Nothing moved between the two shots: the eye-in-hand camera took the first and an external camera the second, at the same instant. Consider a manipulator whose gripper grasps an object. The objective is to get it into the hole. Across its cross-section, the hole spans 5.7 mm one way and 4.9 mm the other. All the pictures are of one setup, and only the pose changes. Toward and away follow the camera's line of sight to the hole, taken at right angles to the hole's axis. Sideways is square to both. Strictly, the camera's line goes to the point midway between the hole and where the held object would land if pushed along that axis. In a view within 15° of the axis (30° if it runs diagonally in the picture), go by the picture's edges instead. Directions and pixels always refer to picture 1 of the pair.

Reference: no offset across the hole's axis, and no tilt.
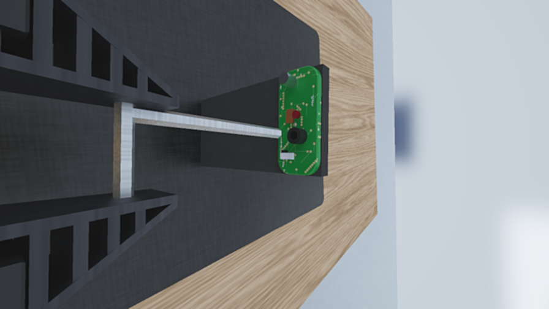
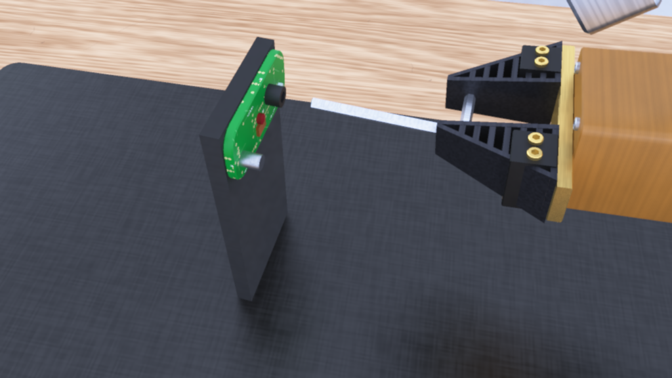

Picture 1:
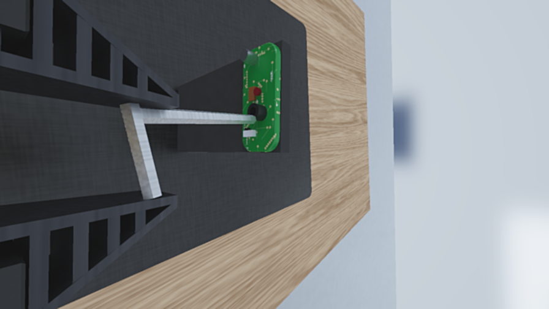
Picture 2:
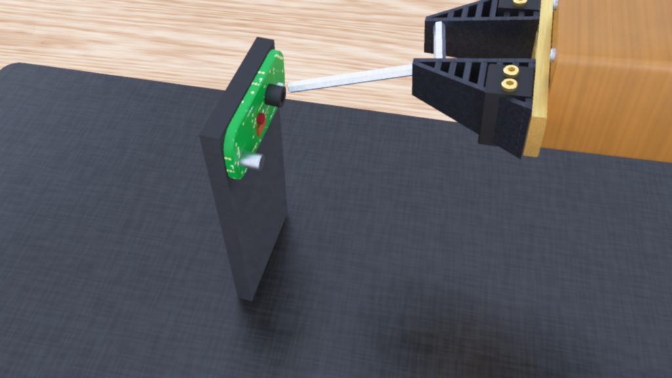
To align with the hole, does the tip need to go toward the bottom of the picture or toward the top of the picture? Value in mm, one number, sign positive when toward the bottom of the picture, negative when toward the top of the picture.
-5
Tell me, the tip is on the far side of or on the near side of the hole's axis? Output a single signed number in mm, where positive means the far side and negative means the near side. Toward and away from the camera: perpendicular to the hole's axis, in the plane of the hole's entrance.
-3
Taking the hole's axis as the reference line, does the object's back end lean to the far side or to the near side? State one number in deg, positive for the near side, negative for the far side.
+19
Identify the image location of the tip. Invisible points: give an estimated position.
[252, 119]
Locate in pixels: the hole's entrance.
[252, 111]
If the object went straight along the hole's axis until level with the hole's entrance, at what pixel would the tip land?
[254, 119]

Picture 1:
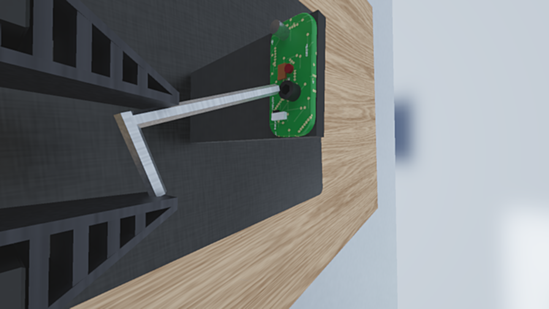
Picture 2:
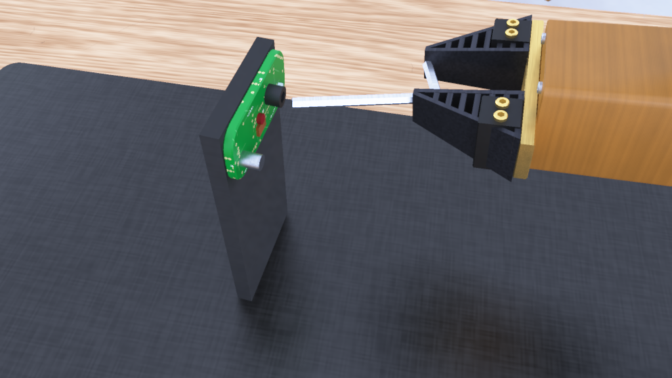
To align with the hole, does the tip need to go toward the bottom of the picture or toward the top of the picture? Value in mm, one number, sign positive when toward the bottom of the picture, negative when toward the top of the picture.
-1
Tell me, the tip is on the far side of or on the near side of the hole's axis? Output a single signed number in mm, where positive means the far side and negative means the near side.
+2
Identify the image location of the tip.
[276, 88]
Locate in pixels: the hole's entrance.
[285, 89]
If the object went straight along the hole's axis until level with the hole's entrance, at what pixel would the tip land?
[281, 90]
